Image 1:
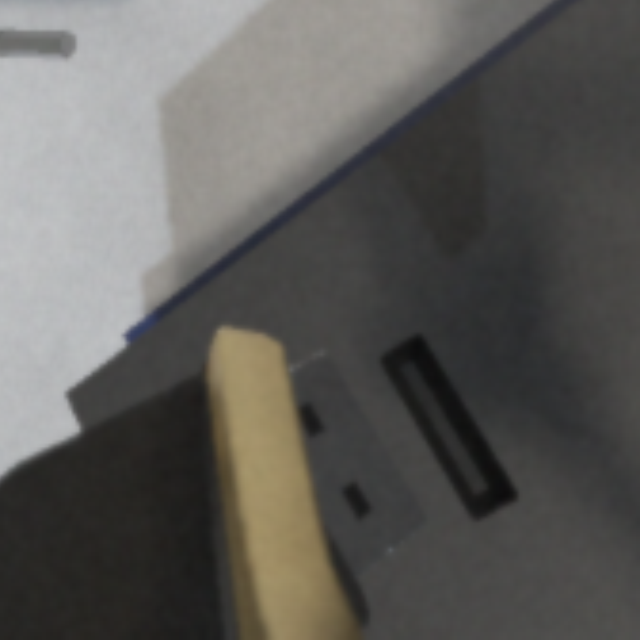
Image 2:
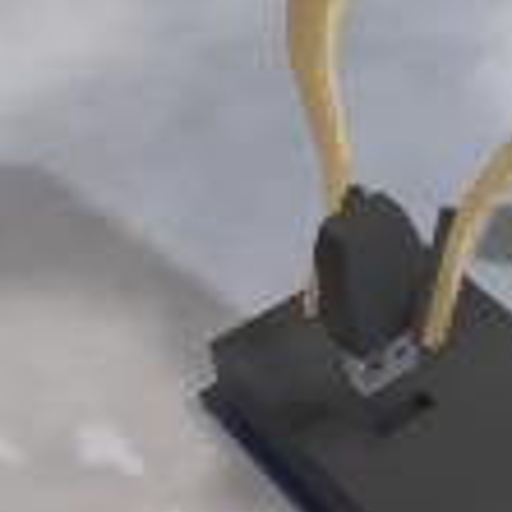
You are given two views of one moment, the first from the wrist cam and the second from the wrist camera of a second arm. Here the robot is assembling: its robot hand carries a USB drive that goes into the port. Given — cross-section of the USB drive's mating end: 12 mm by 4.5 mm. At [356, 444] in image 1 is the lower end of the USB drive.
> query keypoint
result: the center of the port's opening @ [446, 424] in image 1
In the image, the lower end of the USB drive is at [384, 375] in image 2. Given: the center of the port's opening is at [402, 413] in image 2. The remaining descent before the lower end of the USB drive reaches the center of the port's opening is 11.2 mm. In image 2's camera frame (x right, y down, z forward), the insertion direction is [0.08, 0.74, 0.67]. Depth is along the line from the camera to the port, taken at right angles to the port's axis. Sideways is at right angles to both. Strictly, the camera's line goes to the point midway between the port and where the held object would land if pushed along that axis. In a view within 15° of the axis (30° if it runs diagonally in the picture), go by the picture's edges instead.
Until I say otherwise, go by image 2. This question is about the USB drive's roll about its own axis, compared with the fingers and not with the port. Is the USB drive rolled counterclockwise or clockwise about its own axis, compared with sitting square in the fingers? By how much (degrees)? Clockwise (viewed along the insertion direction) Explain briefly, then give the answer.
Across its leading end, its midline runs from [358, 391] to [411, 358]
Square in the fingers, that would run from [372, 398] to [397, 352]
So it's rolled about 31° clockwise
Answer: 31 degrees clockwise

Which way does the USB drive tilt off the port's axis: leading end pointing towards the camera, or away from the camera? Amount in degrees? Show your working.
If it were straight, the USB drive would be seen about 45° from end-on
It's seen about 44° from end-on
Its rear end leans 45 - 44 = 1° towards the camera, so its leading end points away from the camera
Answer: 1 degree away

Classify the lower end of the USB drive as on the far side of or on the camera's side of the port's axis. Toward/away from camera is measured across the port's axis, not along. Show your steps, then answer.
Image 2: leading end at [384, 375], port at [402, 413]
Image 1: leading end at [356, 444], port at [446, 424]
Let g be the gap along the axis, d the offset away from image 2's camera, and s the offset to the right in image 2
s ≈ -1.9 mm
In image 2 it looks 7.2 mm out along the axis: 0.69 g + 0.73 d = 7.2
In image 1 it looks 6.1 mm out along the axis: 0.58 g - 0.7 d + 0.42 s = 6.1
Solving: g = 11.1 mm, d = -0.6 mm
Answer: camera's side

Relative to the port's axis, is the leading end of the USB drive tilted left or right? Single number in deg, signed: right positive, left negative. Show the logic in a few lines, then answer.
Leading end at [384, 375]
30 mm back along its center line: [366, 248]
If it were straight, that would be at [362, 248]
The difference has a component of 3.7 px right
At about 6.06 px/mm, that's 3.7 / 6.06 = 0.6 mm
Its rear end leans asin(0.6 / 30) = 1° that way, so its leading end points left
Answer: -1

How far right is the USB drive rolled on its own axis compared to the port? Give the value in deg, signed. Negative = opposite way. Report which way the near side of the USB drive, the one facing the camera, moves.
+2

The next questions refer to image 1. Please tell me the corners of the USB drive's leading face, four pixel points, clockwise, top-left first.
[289, 375], [326, 347], [431, 519], [387, 545]

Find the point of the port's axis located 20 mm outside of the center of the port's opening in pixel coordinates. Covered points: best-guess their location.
[300, 521]

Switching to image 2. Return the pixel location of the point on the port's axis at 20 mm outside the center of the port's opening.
[389, 335]

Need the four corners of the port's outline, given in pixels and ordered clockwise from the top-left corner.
[367, 422], [421, 389], [437, 404], [382, 437]

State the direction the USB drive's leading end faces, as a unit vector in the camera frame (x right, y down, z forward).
[0.06, 0.73, 0.68]

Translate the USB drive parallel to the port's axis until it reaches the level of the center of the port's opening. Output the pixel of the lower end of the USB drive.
[392, 417]

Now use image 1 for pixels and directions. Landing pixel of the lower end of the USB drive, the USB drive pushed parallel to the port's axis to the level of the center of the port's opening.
[433, 396]

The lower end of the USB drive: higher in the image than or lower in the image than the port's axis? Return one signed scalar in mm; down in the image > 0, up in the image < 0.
-2.0

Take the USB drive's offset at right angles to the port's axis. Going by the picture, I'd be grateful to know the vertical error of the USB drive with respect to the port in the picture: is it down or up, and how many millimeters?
Up, 2.0 mm
